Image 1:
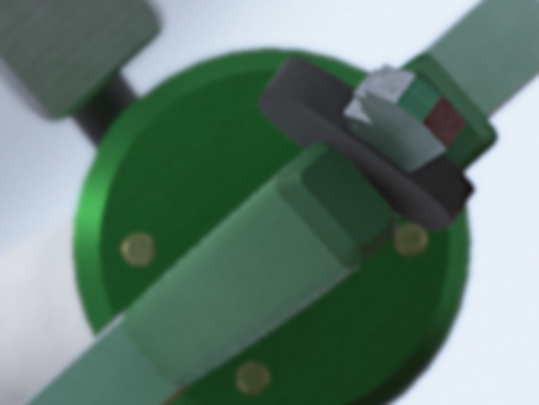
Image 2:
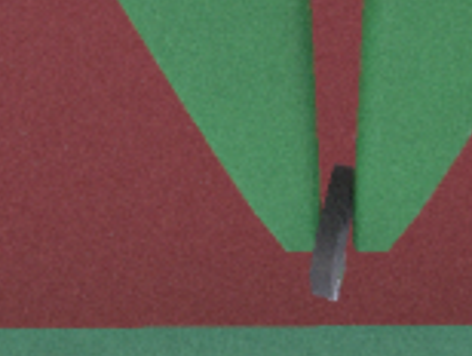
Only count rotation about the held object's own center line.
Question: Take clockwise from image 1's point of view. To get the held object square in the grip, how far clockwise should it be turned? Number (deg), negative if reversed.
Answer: 12
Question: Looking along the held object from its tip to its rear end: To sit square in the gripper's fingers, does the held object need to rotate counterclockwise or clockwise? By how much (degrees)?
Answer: 12 degrees clockwise
